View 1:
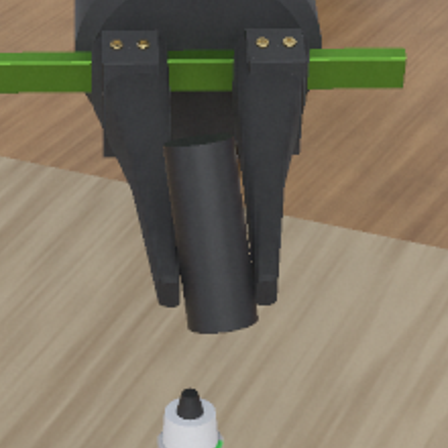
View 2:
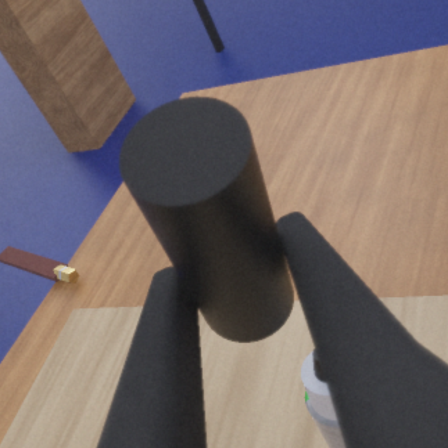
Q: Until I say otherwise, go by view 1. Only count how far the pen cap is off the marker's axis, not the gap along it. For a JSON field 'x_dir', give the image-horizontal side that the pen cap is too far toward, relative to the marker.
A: right
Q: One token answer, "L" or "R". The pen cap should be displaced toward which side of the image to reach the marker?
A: L
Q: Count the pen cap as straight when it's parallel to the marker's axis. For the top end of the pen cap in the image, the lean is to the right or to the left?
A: left
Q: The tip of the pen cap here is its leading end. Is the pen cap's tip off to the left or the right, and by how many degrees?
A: The right, 7°
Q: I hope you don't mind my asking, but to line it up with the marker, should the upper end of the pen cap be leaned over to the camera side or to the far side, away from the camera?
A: Camera side
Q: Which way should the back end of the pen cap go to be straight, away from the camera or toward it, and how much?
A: Toward the camera, 19 degrees.
